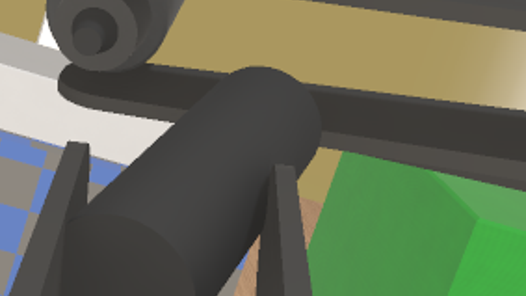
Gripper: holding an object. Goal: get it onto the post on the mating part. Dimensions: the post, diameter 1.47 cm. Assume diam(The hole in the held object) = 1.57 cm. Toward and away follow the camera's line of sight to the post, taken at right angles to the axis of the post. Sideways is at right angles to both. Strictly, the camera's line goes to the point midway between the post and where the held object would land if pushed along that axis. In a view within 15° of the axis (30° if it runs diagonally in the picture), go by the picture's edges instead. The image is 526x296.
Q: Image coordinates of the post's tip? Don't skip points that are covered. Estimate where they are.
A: (86, 41)
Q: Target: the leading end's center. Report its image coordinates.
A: (262, 124)
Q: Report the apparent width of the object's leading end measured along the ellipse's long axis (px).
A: 121
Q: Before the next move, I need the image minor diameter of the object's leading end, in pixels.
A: 110
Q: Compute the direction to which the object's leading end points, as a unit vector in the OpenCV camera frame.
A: [0.31, -0.33, 0.89]
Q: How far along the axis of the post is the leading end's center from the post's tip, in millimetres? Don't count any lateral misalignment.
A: 6.1 mm
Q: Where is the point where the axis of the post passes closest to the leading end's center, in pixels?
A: (78, 54)
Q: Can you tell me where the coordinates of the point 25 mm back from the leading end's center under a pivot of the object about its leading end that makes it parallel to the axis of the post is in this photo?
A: (246, 195)
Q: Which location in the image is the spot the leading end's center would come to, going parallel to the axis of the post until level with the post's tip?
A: (266, 109)
